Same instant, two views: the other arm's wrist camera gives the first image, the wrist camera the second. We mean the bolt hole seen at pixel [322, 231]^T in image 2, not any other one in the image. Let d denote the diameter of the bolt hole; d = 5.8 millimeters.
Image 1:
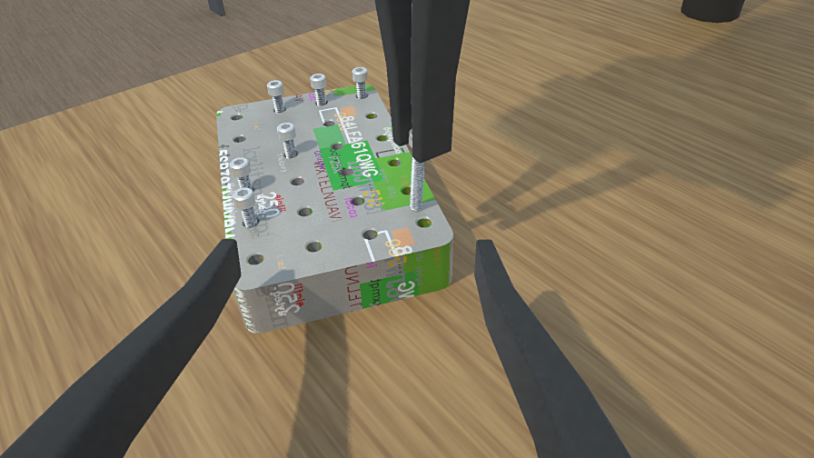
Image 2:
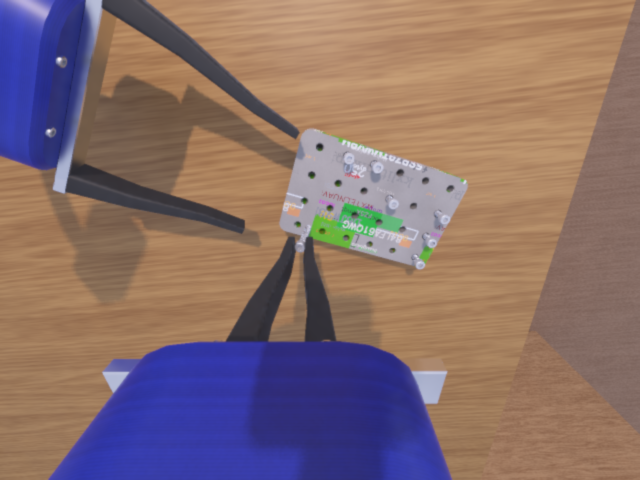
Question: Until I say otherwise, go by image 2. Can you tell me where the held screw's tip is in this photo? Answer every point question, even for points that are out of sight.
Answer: (308, 227)
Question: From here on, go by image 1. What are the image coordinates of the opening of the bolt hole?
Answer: (408, 190)
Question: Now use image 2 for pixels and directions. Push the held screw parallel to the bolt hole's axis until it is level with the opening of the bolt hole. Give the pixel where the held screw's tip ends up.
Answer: (308, 227)
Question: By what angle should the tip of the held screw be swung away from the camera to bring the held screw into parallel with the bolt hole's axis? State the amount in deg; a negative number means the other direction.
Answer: 1
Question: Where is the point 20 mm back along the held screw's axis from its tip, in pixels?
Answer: (303, 237)
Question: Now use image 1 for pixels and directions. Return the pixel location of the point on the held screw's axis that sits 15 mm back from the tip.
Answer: (417, 178)
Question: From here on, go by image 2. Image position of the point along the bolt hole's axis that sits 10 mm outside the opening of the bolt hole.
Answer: (322, 236)
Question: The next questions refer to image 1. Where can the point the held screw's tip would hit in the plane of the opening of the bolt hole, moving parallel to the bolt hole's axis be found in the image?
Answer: (415, 208)
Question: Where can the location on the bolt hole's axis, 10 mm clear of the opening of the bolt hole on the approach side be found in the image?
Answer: (407, 170)
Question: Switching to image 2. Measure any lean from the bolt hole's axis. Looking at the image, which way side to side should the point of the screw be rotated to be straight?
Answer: Left
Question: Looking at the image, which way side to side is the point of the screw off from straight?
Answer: Right
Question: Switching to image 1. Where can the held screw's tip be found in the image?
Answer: (415, 206)
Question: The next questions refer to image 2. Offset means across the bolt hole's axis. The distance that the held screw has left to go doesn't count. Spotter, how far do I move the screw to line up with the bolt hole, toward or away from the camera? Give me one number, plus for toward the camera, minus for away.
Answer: -4 mm
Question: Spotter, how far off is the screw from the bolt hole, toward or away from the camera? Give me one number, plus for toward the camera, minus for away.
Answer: +4 mm
